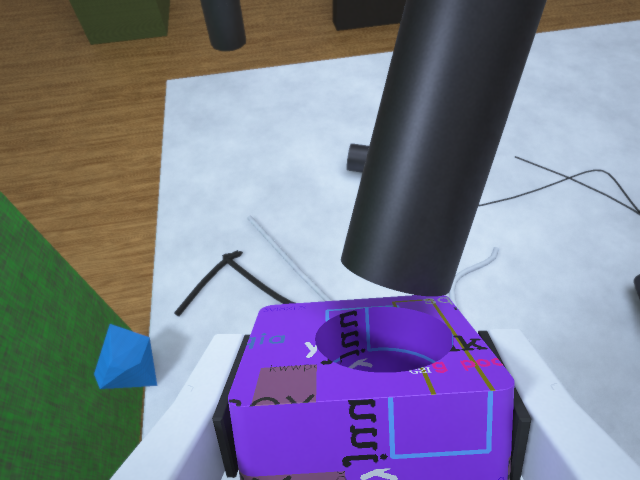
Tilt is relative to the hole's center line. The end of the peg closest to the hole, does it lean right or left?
It leans left.
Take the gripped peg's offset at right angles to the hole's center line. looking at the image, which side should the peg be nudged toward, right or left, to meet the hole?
left
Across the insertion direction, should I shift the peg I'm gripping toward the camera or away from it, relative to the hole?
I should shift it toward the camera.
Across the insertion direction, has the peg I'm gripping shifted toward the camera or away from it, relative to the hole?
It has shifted away from the camera.
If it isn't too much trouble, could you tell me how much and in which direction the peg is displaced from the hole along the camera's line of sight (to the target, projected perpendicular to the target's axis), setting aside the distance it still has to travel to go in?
12.3 mm away from the camera
